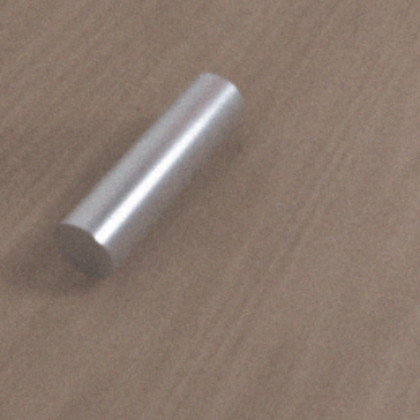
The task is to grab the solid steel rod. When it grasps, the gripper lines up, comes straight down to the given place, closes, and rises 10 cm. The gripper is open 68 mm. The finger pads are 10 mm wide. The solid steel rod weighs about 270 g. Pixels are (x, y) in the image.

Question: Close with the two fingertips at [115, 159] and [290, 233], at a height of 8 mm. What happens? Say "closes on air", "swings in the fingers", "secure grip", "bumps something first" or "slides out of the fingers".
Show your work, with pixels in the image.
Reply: Way in: clear.
The fingers overlap it by 15 mm from their tips.
Width at the pads: 22 mm
Once gripped, the pads press on it head-on.
Weight: about 270 g
Center of mass: [155, 169], 0 mm horizontally from the middle of where it's gripped
The pads can hold that.
Answer: secure grip
